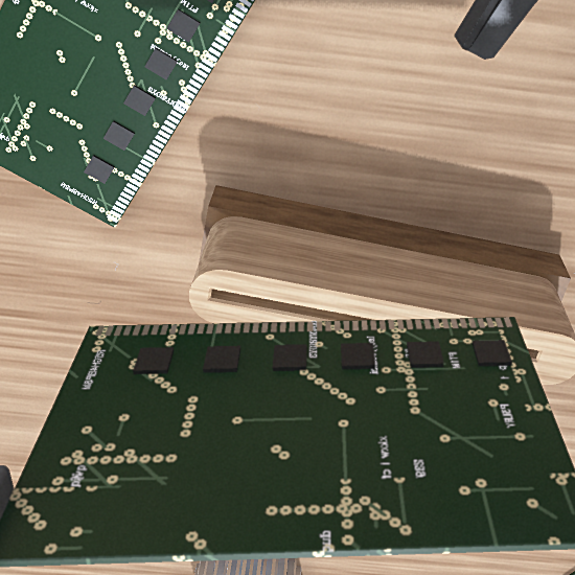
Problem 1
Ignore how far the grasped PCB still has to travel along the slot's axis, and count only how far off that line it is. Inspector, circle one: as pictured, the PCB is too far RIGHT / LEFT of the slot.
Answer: Left
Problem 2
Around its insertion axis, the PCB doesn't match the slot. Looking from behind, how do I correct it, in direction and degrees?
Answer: Clockwise by 13°
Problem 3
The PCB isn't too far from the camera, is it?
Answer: No, it isn't.
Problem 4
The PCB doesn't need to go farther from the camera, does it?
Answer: Yes, it does.
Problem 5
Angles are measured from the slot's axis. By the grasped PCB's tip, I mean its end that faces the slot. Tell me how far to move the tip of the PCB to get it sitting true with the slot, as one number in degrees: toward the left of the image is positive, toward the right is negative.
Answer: -2°
